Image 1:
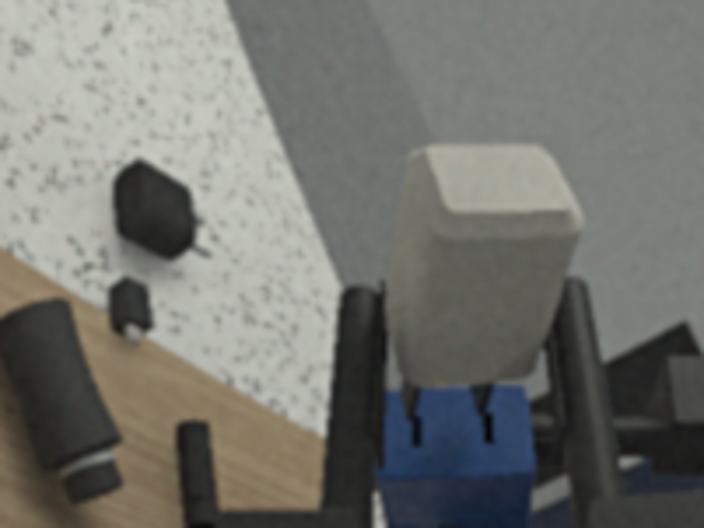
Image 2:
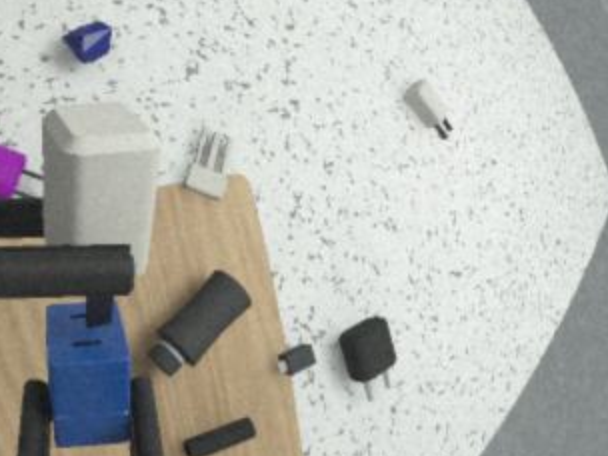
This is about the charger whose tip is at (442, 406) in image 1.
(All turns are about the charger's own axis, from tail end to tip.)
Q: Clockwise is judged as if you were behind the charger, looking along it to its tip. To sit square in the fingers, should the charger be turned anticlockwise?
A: no
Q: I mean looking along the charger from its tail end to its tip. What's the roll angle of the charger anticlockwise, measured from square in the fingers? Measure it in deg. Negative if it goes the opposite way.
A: 12
